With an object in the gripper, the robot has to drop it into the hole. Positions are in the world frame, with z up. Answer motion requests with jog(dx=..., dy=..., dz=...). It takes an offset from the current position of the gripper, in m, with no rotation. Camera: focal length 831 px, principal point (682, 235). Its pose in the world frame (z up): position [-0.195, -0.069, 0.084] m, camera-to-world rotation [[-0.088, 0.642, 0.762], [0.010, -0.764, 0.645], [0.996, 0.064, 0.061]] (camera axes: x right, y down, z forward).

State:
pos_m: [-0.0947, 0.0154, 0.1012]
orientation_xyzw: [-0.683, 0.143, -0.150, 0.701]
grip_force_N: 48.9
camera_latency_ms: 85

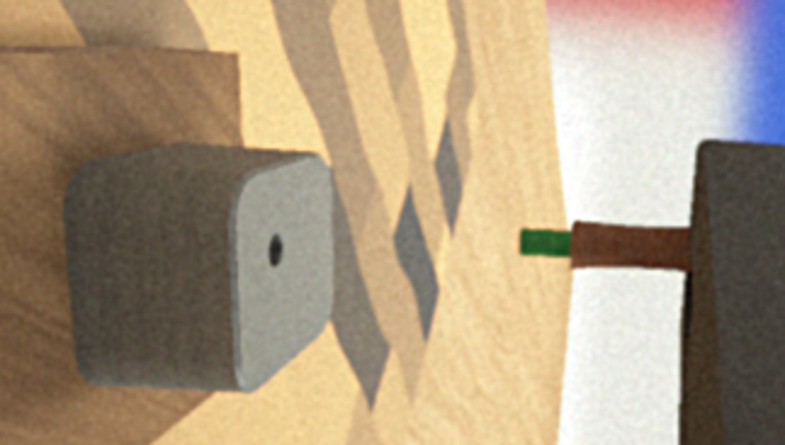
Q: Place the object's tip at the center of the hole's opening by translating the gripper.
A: jog(dx=-0.0014, dy=-0.0055, dz=-0.0337)
